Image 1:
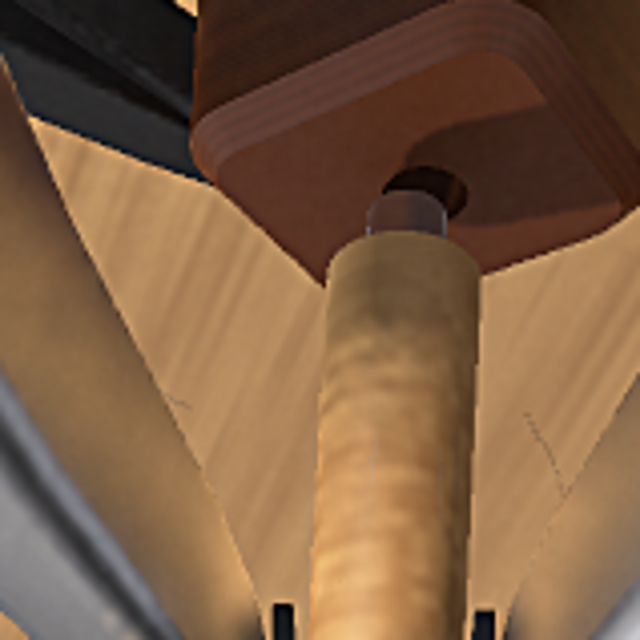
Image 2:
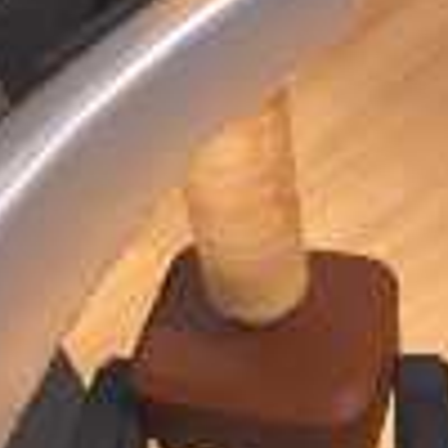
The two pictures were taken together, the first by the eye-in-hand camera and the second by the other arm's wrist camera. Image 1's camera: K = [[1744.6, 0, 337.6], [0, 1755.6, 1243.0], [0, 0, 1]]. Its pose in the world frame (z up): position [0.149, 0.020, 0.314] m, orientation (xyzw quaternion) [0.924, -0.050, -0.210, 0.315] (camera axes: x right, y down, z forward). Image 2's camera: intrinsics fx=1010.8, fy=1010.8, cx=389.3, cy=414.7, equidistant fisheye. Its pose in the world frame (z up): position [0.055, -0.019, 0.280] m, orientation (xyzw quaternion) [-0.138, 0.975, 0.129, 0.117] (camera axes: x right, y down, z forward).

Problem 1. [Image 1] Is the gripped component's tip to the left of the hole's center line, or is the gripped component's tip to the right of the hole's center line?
left
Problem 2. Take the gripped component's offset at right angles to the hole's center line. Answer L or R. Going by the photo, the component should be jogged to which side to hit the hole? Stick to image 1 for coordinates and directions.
R
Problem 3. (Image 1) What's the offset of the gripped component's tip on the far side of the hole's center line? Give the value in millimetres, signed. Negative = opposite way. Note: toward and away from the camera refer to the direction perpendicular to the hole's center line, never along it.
-0.6
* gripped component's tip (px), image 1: (407, 214)
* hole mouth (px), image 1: (425, 196)
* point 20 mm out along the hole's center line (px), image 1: (413, 451)
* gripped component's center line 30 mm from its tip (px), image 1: (388, 602)
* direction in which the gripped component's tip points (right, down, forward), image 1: [0.05, -1.00, 0.06]
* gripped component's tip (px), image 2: (262, 309)
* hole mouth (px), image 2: (260, 311)
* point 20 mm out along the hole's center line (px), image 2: (238, 190)
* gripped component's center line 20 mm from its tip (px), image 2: (240, 185)
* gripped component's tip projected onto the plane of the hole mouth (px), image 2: (264, 319)
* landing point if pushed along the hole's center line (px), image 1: (408, 190)
